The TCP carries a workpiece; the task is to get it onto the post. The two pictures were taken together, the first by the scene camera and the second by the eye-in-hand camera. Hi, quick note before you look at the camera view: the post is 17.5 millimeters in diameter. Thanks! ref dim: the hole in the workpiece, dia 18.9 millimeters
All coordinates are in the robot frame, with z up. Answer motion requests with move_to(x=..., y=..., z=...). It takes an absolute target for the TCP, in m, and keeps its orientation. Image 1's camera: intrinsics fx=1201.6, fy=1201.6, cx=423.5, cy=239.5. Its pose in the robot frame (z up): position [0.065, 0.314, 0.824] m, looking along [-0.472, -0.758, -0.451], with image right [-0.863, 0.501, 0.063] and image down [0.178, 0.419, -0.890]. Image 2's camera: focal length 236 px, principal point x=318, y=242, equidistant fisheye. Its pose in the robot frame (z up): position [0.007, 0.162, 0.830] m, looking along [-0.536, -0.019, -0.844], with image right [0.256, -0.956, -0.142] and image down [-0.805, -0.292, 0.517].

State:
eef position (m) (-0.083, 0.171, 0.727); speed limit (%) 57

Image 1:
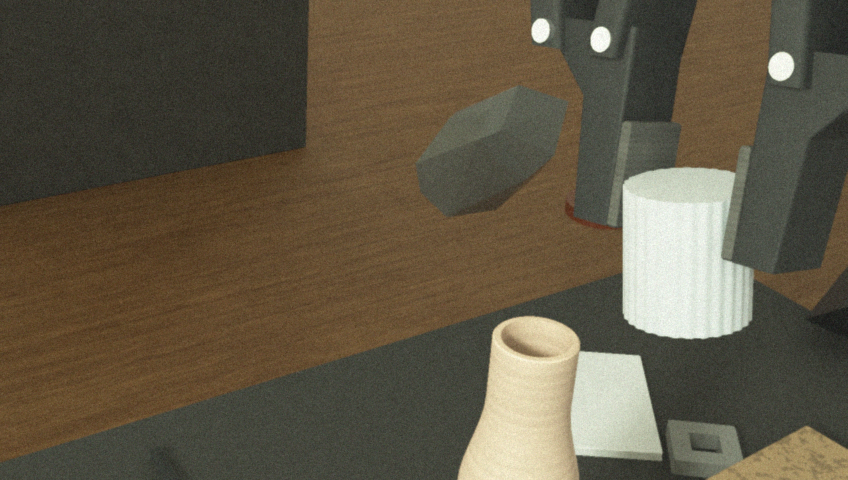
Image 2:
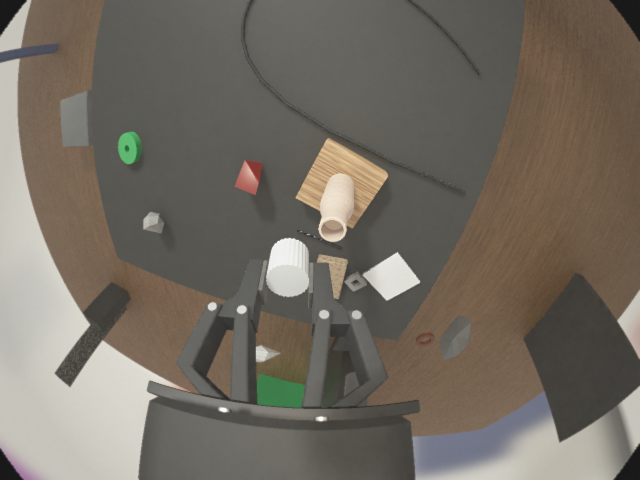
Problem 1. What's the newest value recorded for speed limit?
57%

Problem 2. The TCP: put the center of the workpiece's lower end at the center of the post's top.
move_to(x=-0.065, y=0.150, z=0.714)
